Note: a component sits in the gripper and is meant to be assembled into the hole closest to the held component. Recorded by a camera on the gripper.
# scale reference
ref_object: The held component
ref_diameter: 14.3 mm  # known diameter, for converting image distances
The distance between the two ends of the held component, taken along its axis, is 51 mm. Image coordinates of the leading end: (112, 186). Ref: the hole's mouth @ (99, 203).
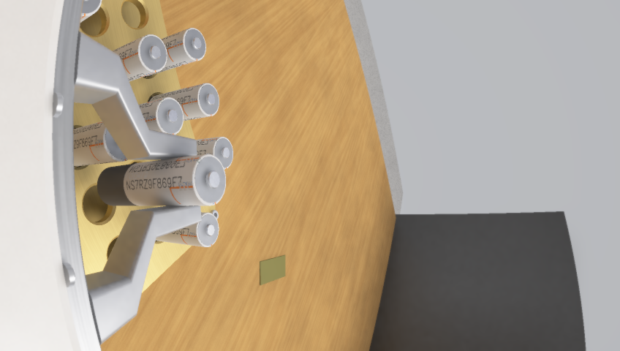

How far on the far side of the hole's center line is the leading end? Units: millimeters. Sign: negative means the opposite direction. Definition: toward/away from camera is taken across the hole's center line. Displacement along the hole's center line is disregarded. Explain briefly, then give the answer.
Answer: Leading end at (112, 186), hole at (99, 203)
Gap along the axis ≈ 13.3 mm
Pushed straight in, it lands at (95, 186)
Its miss has a component of 4.8 px nearer to the camera
Scale that way ≈ 2.04 px/mm
Offset = 4.8 / 2.04 = 2.4 mm
Answer: -2.4

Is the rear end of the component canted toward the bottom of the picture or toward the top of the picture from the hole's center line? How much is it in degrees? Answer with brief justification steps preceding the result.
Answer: Leading end at (112, 186)
50 mm back along its center line: (211, 179)
If it were straight, that would be at (212, 184)
The difference has a component of 5.0 px toward the top of the picture
At about 3.63 px/mm, that's 5.0 / 3.63 = 1.4 mm
Its rear end leans asin(1.4 / 50) = 2° that way, so its leading end points toward the bottom of the picture
Answer: 2° up

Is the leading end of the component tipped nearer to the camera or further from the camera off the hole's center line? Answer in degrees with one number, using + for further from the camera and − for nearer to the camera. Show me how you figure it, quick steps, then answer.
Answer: If it were straight, the component would be seen about 33° from end-on
It's seen about 33° from end-on
Its rear end leans 33 - 33 = 0°
Answer: 0
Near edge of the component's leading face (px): (96, 185)
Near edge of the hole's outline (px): (83, 203)
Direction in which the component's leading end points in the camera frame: [-0.91, 0.06, 0.42]
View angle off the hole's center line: 31°
